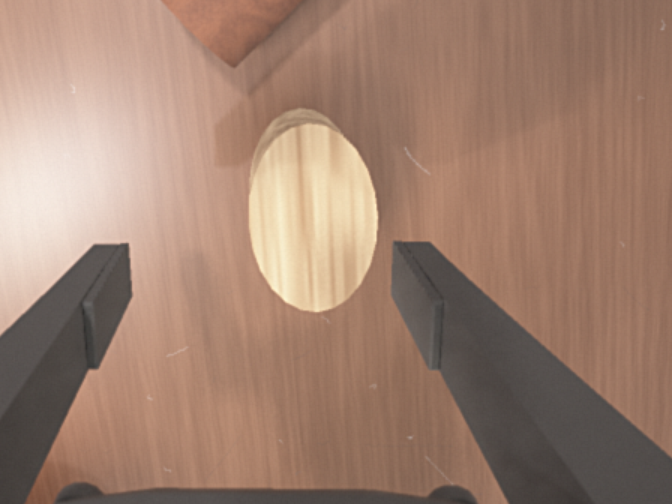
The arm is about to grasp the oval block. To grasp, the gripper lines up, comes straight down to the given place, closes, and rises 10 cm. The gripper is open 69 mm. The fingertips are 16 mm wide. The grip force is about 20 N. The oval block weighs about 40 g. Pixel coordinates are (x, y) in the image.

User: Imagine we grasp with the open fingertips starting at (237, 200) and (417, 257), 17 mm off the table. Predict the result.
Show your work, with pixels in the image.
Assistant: Way in: clear.
The fingers overlap it by 13 mm from their tips.
Width at the pads: 45 mm
Once gripped, the pads press on it head-on.
Weight: about 40 g
Center of mass: (307, 204), 6 mm horizontally from the middle of where it's gripped
The pads can hold that.
Answer: It's held firmly, and lifts cleanly.
